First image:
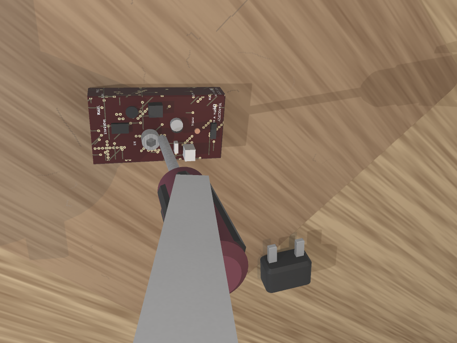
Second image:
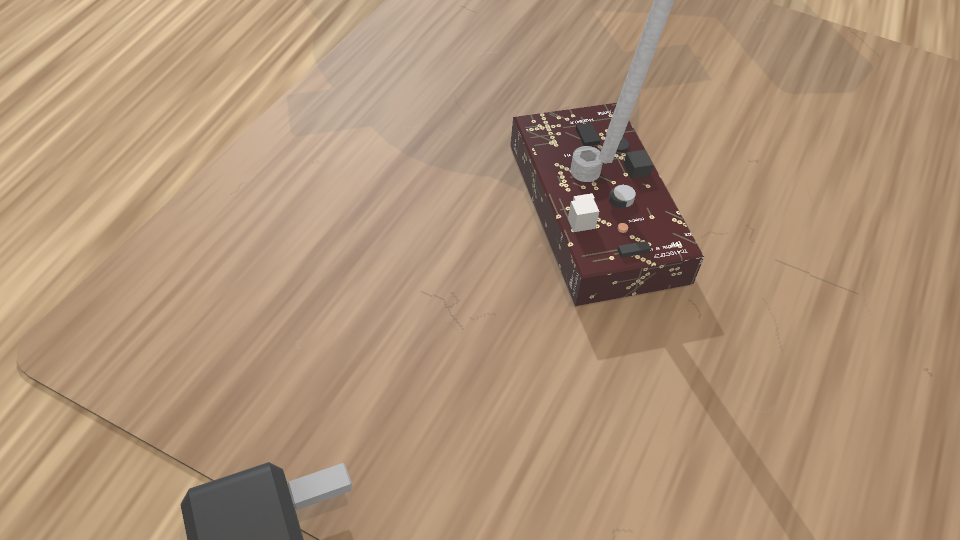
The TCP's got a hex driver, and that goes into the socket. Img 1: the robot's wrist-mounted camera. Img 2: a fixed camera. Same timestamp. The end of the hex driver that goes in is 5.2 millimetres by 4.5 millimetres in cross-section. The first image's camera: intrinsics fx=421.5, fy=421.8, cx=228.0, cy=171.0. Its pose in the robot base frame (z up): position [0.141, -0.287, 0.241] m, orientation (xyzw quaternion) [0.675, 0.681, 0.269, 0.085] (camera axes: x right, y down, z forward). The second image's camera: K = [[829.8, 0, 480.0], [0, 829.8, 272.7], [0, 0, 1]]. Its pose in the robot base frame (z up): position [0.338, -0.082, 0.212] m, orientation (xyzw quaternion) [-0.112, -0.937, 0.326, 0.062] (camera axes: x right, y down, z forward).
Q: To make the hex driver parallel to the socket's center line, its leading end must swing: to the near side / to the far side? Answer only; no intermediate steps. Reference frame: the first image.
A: Near side

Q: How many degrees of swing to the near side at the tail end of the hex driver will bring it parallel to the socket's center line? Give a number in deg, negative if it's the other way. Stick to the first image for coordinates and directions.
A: -6

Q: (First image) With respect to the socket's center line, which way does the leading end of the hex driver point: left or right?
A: Left

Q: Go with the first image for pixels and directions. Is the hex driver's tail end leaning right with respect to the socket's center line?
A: Yes

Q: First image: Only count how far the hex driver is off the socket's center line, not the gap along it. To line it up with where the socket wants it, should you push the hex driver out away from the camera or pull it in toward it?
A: Push out

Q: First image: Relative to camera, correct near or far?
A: Far
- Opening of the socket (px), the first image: (151, 142)
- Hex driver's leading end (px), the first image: (161, 138)
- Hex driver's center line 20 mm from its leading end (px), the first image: (166, 150)
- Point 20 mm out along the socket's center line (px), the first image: (154, 158)
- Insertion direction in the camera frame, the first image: [-0.25, -0.48, 0.84]
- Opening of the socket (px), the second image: (588, 155)
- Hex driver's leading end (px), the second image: (605, 159)
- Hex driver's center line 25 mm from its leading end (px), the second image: (627, 98)
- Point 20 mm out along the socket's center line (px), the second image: (597, 108)
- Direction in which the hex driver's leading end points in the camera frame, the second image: [-0.16, 0.63, 0.76]
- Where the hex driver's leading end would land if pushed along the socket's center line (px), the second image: (604, 165)
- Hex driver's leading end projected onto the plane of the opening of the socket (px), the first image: (161, 136)

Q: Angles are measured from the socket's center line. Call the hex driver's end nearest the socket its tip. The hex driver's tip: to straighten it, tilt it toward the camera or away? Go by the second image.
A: Away, by 3°.

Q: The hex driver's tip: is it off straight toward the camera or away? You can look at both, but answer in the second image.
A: Toward, by 3°.

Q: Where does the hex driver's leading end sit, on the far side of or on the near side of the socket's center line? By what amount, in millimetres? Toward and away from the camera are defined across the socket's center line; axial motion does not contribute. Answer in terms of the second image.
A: 3.5 mm to the near side
